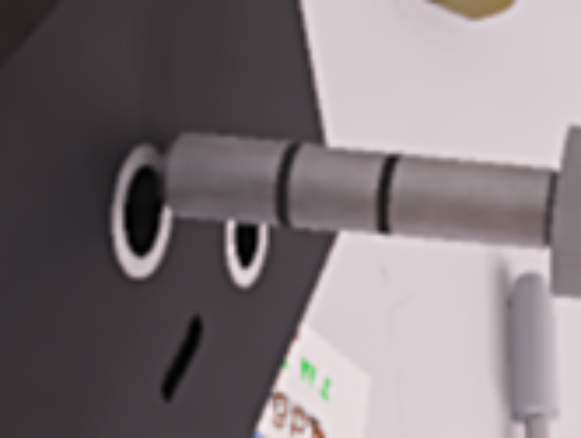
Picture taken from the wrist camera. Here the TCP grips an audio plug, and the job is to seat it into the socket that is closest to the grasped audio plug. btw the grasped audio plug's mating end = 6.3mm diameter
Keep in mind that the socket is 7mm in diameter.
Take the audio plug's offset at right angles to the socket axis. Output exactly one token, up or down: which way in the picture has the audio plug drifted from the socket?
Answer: up
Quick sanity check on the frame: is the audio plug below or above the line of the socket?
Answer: Above
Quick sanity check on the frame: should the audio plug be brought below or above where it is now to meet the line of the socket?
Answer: Below
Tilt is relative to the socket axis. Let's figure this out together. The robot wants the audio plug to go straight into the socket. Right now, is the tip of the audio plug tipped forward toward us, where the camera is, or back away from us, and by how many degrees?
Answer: Forward toward us, 2 degrees.
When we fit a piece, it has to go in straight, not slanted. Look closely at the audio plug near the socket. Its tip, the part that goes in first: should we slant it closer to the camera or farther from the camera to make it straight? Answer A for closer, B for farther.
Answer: B
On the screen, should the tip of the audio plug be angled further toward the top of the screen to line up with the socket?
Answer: No
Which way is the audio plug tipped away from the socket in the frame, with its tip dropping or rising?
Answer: rising
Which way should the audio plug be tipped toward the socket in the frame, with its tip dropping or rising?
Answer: dropping
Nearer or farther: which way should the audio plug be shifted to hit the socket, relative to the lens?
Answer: Nearer
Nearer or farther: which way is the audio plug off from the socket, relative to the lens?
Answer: Farther
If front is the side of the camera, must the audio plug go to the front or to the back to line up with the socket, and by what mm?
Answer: To the front, 3.5 mm.
